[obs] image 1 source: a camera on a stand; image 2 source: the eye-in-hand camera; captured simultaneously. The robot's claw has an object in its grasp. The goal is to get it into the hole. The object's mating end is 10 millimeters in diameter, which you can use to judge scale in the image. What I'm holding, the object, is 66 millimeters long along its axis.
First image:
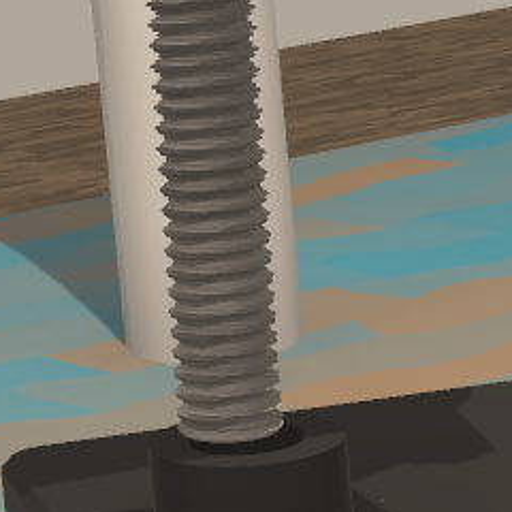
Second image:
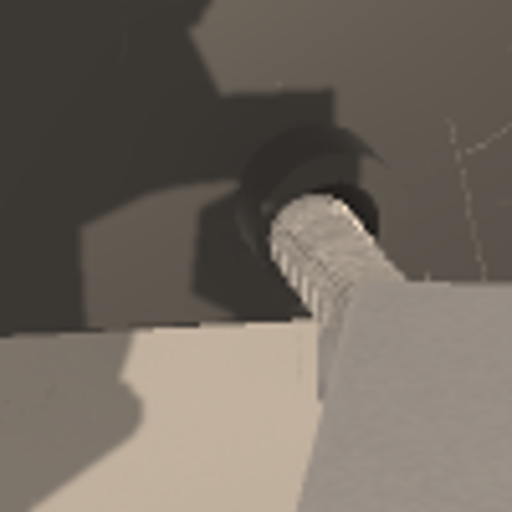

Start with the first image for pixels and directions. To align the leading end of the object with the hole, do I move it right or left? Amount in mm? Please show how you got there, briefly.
Tip at [230, 429], hole at [246, 438]
Gap along the axis ≈ 0.2 mm
Pushed straight in, it lands at [231, 431]
Its miss has a component of 14.4 px left
Scale that way ≈ 11.02 px/mm
Offset = 14.4 / 11.02 = 1.3 mm
Final answer: Right, 1.3 mm
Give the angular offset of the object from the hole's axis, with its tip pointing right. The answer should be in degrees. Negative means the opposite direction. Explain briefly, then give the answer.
Tip at [230, 429]
30 mm back along its center line: [208, 110]
If it were straight, that would be at [202, 111]
The difference has a component of 5.9 px right
At about 11.14 px/mm, that's 5.9 / 11.14 = 0.5 mm
Its rear end leans asin(0.5 / 30) = 1° that way, so its tip points left
Final answer: -1
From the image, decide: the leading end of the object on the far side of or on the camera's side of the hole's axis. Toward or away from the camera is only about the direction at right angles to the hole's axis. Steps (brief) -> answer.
The first image: tip at [230, 429], hole at [246, 438]
The second image: tip at [310, 234], hole at [334, 227]
Let g be the gap along the axis, d the offset away from the first image's camera, and s the offset to the right in the first image
s ≈ -1.3 mm
In the first image it looks 0.9 mm out along the axis: 0.96 g + 0.27 d = 0.9
In the second image it looks -1.0 mm out along the axis: 0.49 g - 0.71 d - 0.5 s = -1.0
Solving: g = 0.2 mm, d = 2.5 mm
Final answer: Far side
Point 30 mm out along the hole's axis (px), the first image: [217, 116]
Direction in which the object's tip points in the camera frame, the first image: [0.10, 0.99, 0.14]
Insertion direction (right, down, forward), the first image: [0.11, 0.98, 0.14]
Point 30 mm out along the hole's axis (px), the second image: [425, 347]
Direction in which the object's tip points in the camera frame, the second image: [-0.38, -0.29, 0.88]
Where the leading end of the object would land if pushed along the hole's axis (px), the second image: [310, 233]
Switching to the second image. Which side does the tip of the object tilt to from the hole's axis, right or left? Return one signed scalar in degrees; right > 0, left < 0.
0
